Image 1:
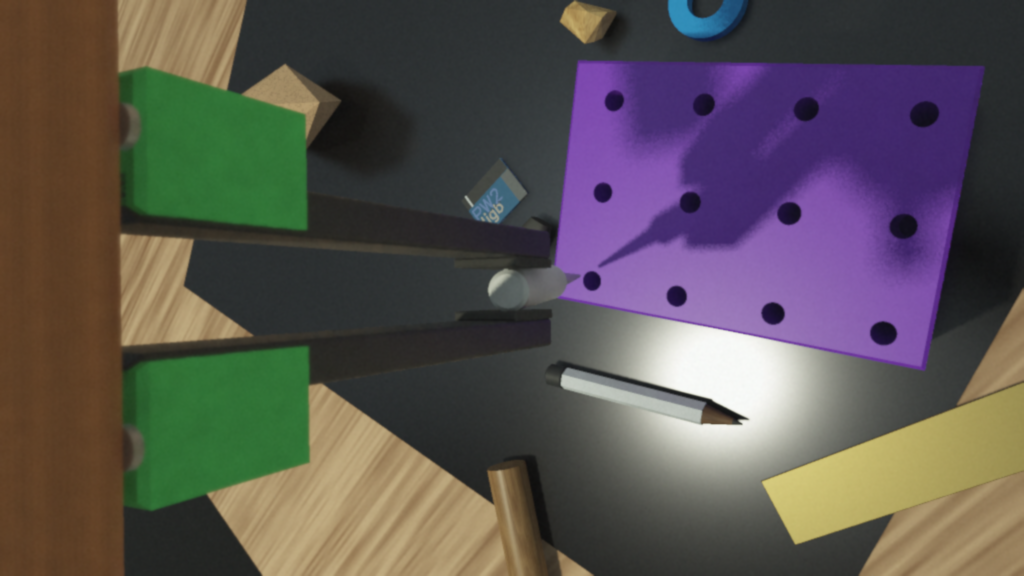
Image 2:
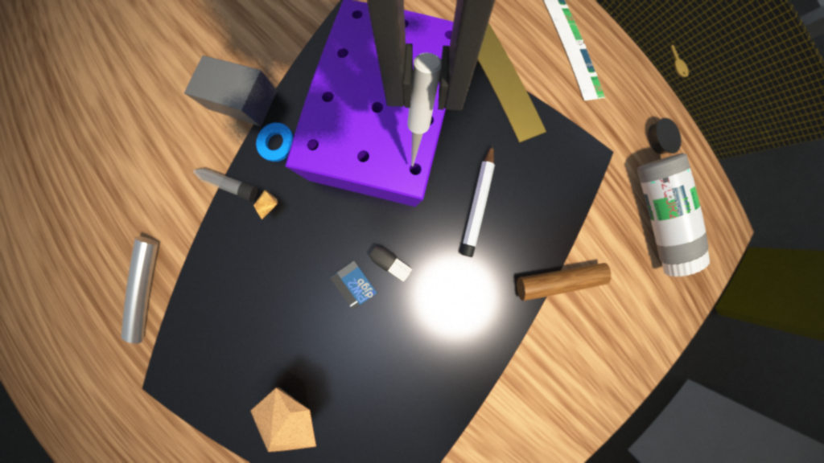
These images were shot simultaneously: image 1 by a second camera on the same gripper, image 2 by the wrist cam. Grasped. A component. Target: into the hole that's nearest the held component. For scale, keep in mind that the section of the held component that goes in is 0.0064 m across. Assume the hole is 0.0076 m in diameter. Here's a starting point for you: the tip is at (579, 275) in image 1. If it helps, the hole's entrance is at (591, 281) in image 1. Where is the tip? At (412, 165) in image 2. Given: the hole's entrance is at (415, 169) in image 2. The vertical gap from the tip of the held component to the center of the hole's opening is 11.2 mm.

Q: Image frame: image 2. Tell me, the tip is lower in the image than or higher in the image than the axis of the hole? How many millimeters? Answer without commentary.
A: Higher, 0.4 mm
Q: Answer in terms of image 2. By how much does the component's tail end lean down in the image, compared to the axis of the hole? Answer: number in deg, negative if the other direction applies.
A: -15
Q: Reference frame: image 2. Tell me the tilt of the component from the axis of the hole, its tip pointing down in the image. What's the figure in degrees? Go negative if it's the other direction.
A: 15
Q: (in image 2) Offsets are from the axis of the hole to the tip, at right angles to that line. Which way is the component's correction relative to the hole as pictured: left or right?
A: Right
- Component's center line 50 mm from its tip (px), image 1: (546, 282)
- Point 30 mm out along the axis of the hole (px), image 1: (554, 286)
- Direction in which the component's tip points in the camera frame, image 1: [0.28, -0.06, 0.96]
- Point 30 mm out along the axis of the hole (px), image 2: (419, 159)
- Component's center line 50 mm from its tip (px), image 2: (419, 118)
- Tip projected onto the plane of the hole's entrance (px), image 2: (411, 168)
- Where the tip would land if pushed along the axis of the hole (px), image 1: (592, 274)
